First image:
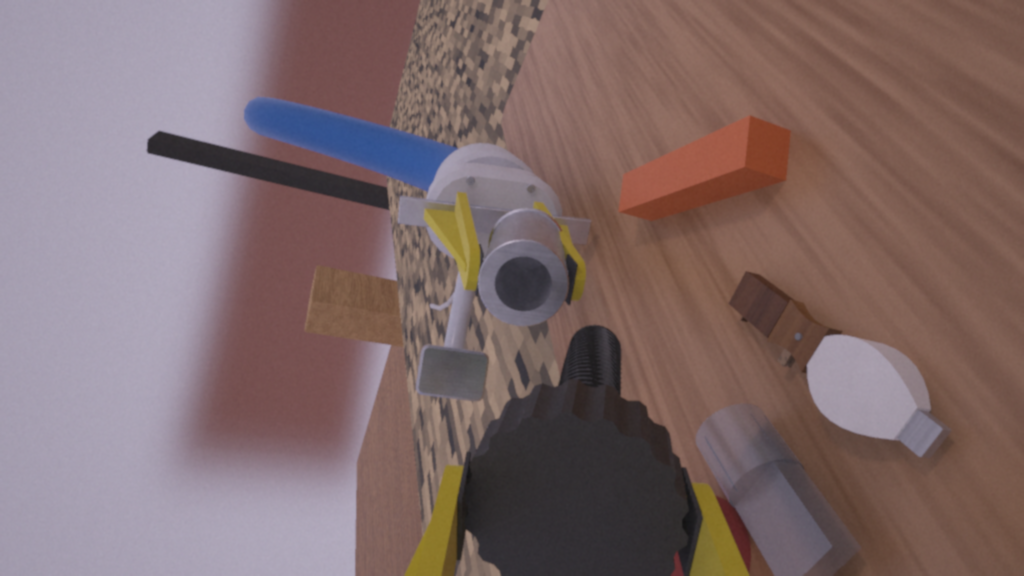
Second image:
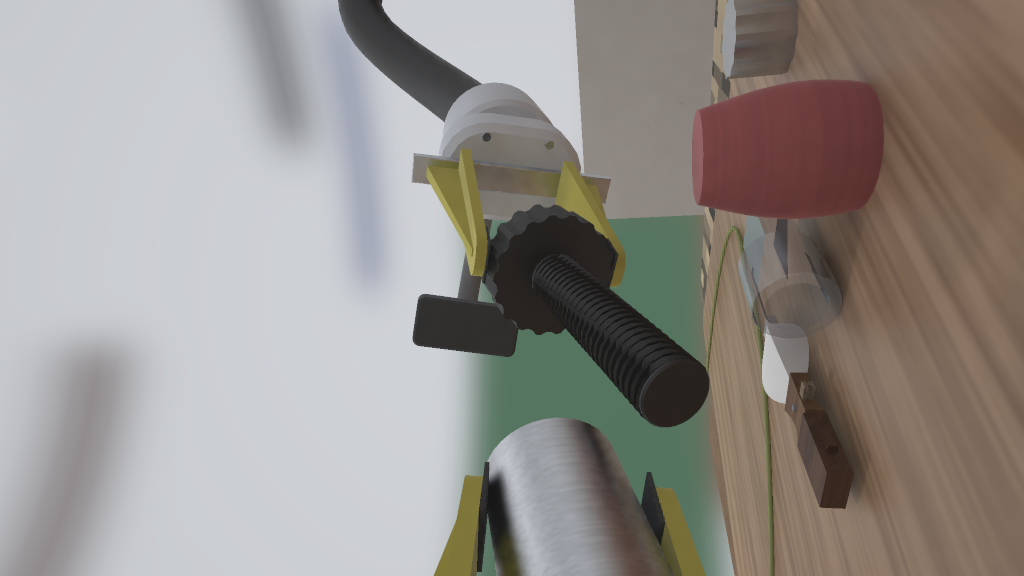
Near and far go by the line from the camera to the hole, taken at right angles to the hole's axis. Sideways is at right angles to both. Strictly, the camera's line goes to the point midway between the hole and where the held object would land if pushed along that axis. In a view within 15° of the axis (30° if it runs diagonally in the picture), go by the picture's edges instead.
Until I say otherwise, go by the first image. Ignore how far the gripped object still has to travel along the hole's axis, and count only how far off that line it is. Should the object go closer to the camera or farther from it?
Closer
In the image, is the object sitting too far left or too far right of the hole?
Right
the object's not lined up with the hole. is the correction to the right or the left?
to the left
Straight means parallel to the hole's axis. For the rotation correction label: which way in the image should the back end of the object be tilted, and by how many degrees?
Right, 8°
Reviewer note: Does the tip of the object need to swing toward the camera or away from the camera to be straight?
The tip needs to swing 3° toward the camera.
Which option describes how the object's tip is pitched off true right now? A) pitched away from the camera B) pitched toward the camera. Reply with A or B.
A
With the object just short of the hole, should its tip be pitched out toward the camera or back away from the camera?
Out toward the camera
